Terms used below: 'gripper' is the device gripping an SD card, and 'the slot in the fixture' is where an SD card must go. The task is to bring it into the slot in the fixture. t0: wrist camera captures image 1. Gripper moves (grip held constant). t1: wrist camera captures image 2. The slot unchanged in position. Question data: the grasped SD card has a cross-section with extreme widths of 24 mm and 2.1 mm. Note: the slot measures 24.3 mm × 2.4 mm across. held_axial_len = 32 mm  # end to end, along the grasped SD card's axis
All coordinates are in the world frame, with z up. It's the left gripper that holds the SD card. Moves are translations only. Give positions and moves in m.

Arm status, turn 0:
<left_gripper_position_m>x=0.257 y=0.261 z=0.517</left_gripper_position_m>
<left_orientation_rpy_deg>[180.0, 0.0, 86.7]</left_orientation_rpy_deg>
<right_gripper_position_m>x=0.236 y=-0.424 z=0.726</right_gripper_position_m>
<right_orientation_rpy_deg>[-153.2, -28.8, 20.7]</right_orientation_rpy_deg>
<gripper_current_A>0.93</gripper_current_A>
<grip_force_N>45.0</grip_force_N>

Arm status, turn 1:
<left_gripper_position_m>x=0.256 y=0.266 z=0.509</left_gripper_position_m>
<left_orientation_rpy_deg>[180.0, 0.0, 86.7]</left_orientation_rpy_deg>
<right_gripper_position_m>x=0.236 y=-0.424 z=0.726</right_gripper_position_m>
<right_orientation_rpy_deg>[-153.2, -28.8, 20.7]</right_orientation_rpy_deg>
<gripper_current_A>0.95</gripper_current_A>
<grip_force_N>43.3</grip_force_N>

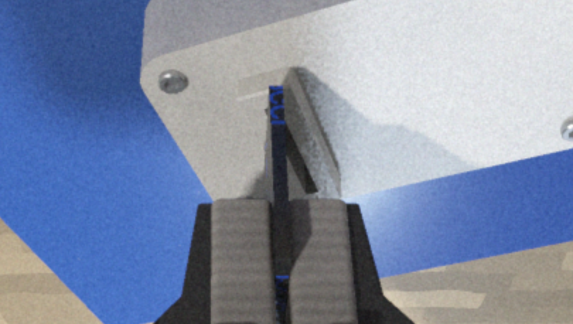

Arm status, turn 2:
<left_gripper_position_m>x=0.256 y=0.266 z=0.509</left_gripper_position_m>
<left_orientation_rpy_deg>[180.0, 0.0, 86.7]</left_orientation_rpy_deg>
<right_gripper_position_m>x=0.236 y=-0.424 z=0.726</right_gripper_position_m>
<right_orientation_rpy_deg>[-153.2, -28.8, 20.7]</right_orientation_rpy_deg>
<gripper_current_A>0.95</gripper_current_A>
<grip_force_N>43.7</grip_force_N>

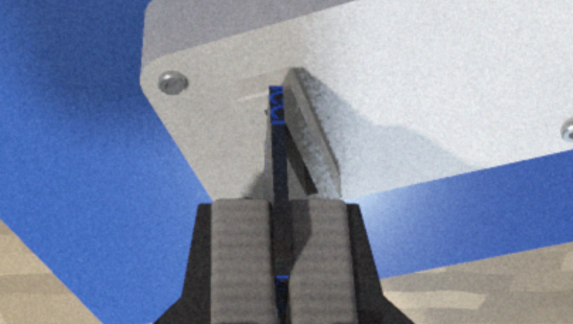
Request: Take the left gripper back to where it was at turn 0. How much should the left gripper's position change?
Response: x=0.001 y=-0.005 z=0.008

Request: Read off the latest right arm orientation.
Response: [-153.2, -28.8, 20.7]

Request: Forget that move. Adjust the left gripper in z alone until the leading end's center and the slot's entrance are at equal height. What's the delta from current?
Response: x=0.000 y=0.000 z=-0.003
